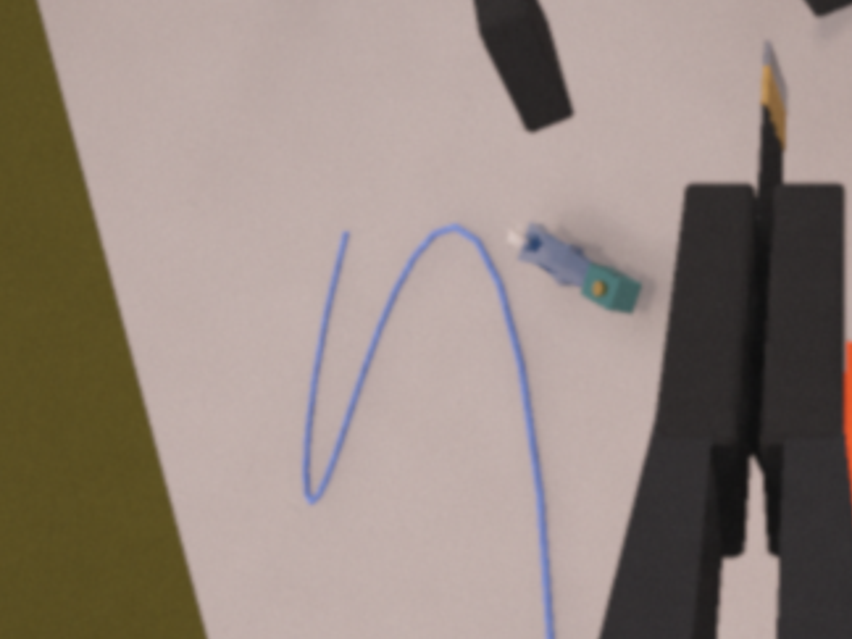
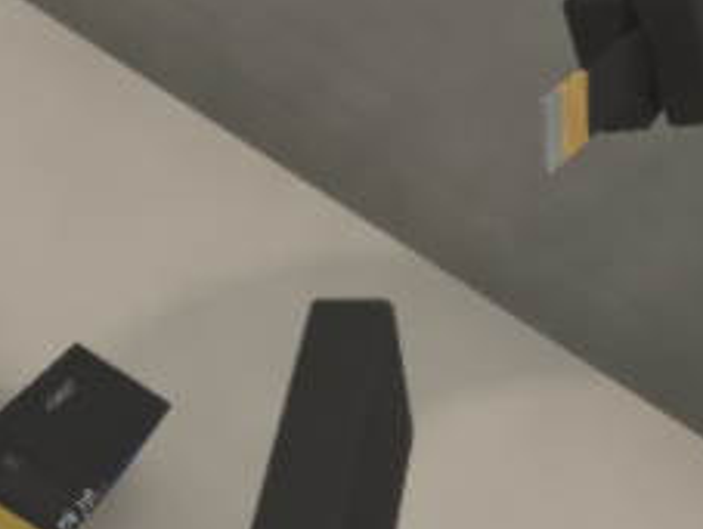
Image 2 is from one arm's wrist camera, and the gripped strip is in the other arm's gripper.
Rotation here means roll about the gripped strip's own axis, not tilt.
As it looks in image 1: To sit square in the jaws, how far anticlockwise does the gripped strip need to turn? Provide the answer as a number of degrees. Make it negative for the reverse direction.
-12.8

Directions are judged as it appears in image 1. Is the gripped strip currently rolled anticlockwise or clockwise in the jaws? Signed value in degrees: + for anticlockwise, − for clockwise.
12.8

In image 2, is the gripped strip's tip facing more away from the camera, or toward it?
toward

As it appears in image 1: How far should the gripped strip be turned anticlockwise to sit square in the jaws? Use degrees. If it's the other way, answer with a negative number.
-12.8

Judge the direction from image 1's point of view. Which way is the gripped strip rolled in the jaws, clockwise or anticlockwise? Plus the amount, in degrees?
anticlockwise, 12.8°
